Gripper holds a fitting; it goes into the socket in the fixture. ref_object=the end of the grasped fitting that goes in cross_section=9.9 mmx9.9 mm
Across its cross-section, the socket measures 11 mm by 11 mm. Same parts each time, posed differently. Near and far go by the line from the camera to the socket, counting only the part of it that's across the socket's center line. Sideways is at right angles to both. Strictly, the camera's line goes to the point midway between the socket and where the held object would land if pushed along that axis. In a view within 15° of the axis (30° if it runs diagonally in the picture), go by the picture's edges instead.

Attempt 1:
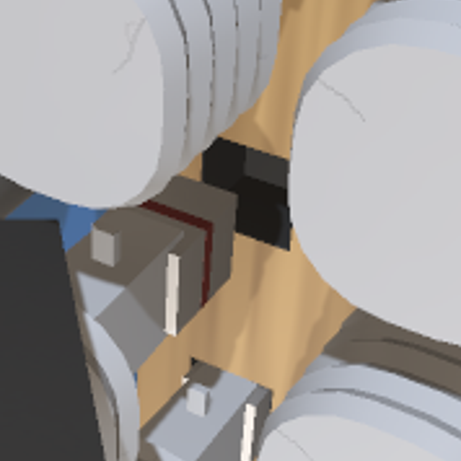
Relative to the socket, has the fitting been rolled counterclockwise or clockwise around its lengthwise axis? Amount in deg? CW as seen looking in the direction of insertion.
0 degrees

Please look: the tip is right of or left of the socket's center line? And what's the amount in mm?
Left, 2 mm

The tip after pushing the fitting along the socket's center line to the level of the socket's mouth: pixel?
[230, 185]

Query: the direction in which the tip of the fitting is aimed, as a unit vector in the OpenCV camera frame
[0.54, -0.56, 0.63]

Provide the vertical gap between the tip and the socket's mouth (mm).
7 mm

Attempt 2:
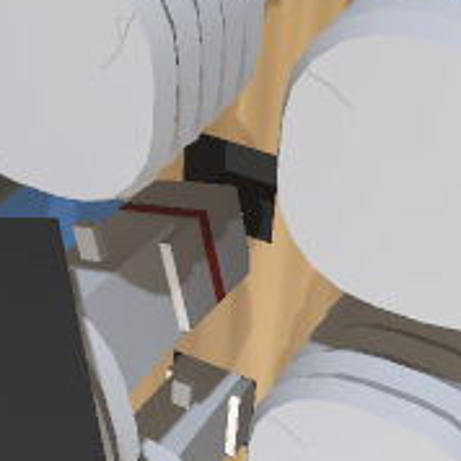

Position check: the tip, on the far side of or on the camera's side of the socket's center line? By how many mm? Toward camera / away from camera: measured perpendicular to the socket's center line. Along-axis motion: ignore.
Camera's side, 2 mm

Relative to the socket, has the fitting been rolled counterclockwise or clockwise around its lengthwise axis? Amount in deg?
Counterclockwise, 16 degrees

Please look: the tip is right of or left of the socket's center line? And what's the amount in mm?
Right, 1 mm

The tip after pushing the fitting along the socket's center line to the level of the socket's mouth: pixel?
[244, 181]

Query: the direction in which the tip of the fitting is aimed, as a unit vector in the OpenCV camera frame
[0.57, -0.56, 0.60]

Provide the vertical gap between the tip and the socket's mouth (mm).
8 mm

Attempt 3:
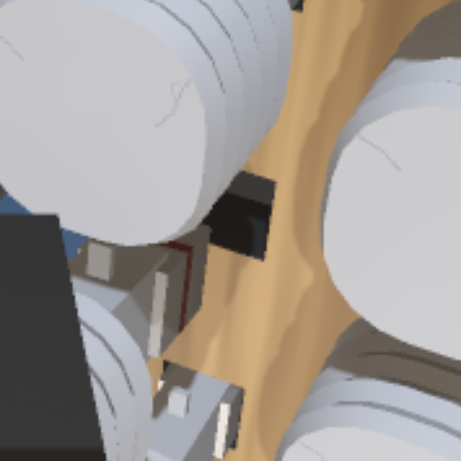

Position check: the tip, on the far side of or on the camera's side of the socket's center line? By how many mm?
0 mm

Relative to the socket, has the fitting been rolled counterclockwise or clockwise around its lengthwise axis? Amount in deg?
Counterclockwise, 2 degrees

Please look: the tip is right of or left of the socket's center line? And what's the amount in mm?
Left, 2 mm

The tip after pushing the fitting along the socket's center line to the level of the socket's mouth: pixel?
[211, 195]

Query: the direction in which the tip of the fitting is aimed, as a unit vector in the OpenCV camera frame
[0.43, -0.49, 0.76]

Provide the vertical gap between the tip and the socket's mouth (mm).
11 mm

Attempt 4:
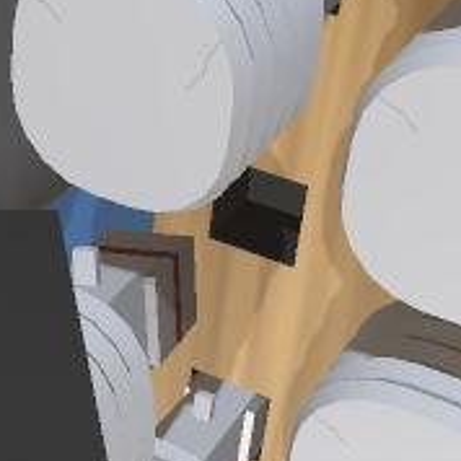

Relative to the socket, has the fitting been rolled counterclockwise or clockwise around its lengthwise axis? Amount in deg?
Counterclockwise, 12 degrees

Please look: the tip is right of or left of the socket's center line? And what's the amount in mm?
Left, 4 mm

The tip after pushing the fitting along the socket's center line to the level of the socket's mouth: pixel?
[223, 203]

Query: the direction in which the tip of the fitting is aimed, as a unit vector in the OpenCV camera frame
[0.39, -0.44, 0.81]

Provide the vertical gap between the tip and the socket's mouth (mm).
16 mm

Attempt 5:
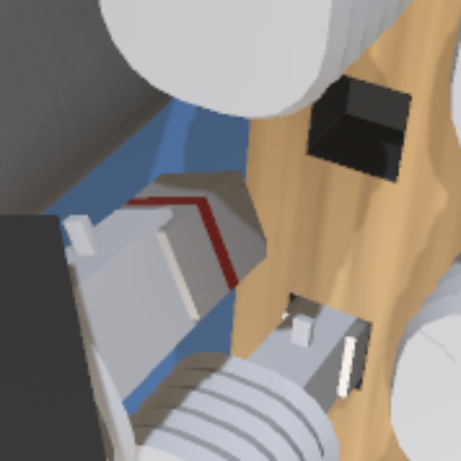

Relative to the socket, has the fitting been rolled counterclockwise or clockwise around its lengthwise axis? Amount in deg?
Counterclockwise, 25 degrees

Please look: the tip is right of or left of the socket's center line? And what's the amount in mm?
Left, 4 mm

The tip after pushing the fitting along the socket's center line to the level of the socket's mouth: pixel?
[317, 112]

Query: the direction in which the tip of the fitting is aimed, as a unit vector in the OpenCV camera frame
[0.62, -0.58, 0.54]

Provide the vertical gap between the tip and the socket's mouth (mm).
22 mm
